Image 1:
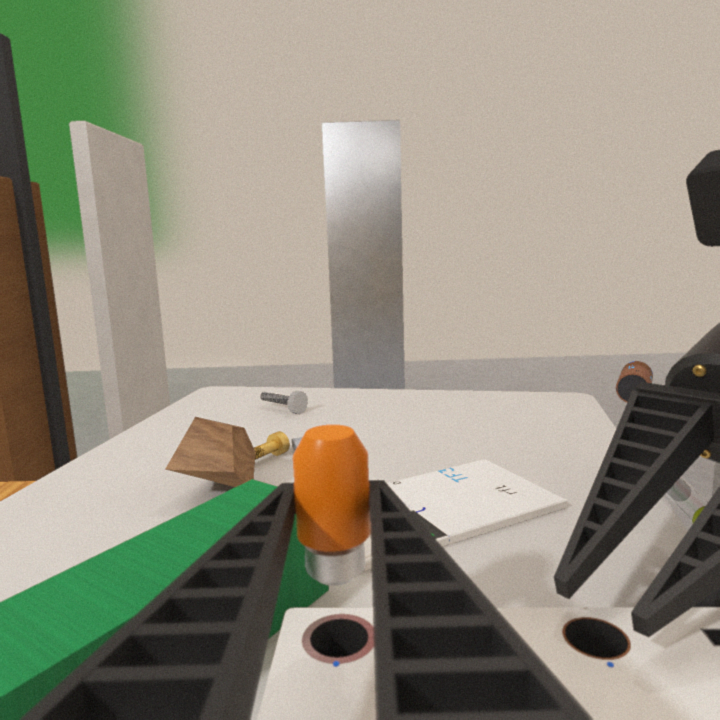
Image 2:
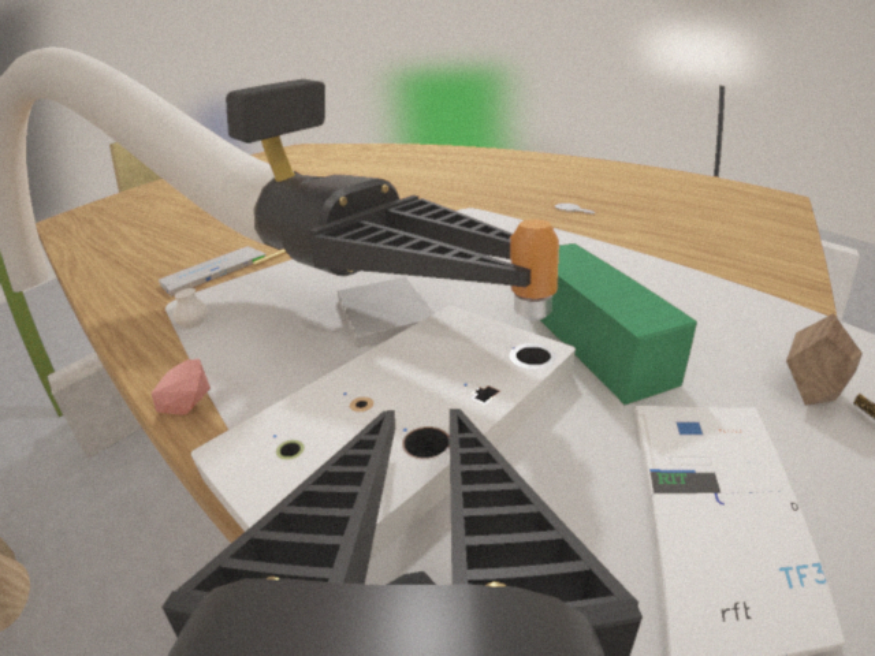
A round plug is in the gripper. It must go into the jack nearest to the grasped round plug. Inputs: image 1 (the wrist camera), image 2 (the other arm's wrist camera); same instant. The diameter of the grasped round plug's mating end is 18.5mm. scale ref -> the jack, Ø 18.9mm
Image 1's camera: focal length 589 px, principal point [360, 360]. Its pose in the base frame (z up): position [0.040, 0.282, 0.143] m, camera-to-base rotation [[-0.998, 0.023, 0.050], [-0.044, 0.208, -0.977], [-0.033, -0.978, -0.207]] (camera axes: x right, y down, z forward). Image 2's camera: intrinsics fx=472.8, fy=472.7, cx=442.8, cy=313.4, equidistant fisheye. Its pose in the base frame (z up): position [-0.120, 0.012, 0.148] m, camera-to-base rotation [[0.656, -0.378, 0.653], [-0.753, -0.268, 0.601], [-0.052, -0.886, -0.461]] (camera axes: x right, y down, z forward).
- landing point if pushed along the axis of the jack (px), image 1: [339, 640]
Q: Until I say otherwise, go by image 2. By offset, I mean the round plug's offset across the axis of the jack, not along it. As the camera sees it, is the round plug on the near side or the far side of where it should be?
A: the far side
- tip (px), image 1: [336, 573]
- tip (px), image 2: [532, 314]
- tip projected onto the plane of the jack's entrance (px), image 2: [530, 354]
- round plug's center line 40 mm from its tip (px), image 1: [330, 451]
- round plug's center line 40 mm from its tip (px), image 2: [534, 236]
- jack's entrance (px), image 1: [339, 637]
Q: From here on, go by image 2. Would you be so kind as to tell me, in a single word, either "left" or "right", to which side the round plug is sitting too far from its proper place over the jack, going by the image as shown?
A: left
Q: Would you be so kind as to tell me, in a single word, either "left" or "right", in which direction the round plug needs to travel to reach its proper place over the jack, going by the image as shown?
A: right
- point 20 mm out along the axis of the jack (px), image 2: [535, 321]
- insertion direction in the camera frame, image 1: [0.03, 0.98, 0.21]
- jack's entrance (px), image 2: [533, 355]
